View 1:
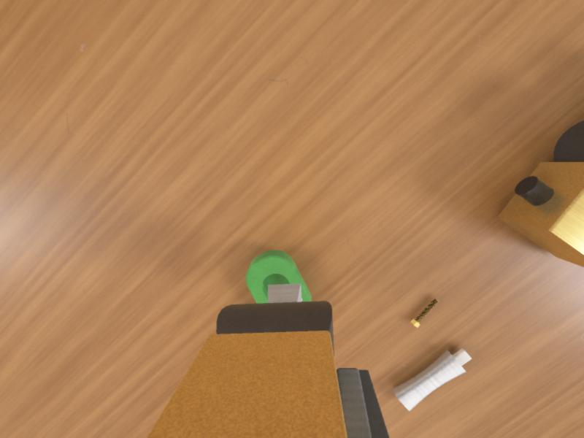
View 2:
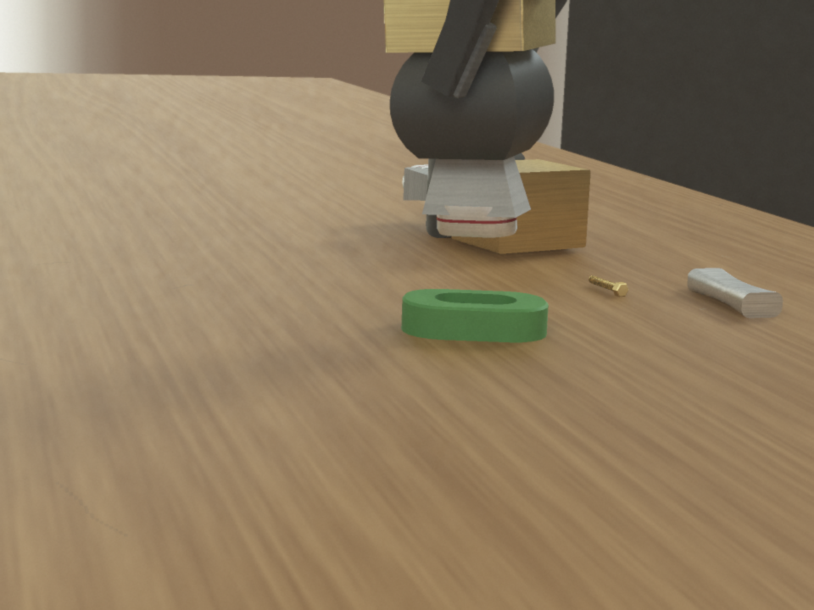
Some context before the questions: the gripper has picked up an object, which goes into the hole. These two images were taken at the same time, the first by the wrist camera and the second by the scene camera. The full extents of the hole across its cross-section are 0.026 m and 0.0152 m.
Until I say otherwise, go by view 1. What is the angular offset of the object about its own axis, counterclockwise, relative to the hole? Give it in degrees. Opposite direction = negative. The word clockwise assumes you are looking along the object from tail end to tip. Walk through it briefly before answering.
Across its tip, its midline runs from [272, 310] to [302, 309]
Matched to the hole, that would run from [274, 315] to [300, 304]
So it's rolled about 22° clockwise
=> -22
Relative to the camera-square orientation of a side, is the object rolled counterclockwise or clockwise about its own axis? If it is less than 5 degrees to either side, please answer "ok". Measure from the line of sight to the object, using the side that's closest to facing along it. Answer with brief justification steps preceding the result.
Across its tip, its midline runs from [272, 310] to [302, 309]
Square to the camera, that would run from [272, 308] to [302, 312]
So it's rolled about 11° counterclockwise
=> Counterclockwise
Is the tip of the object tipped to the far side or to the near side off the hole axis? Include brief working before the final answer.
If it were straight, the object would be seen about 30° from end-on
It's seen about 26° from end-on
Its tail end leans 30 - 26 = 4° to the near side, so its tip points to the far side
=> Far side
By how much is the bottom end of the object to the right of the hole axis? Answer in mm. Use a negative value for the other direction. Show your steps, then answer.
Tip at [287, 310], hole at [280, 295]
Gap along the axis ≈ 20.2 mm
Pushed straight in, it lands at [287, 290]
Its miss has a component of 7.3 px right
Scale that way ≈ 1.83 px/mm
Offset = 7.3 / 1.83 = 4.0 mm
=> 4.0
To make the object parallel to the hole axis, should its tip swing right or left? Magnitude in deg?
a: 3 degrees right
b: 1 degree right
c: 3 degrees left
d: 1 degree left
c
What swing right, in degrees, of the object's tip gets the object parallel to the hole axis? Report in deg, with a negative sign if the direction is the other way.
-3
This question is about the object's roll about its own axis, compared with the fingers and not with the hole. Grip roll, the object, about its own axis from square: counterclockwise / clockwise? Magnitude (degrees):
Counterclockwise, 4 degrees
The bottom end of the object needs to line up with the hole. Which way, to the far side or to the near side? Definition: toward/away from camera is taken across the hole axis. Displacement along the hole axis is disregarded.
Far side
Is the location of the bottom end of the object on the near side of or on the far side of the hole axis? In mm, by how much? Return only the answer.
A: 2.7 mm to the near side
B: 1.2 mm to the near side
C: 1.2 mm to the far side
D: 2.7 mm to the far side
A
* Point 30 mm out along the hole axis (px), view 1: [277, 326]
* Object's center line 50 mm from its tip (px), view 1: [276, 387]
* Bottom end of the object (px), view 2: [477, 232]
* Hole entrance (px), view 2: [475, 298]
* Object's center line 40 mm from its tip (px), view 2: [473, 105]
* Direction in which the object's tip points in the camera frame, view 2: [0.04, 0.97, 0.23]
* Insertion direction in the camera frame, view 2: [-0.04, 0.98, 0.22]
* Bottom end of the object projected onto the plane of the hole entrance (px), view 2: [473, 295]
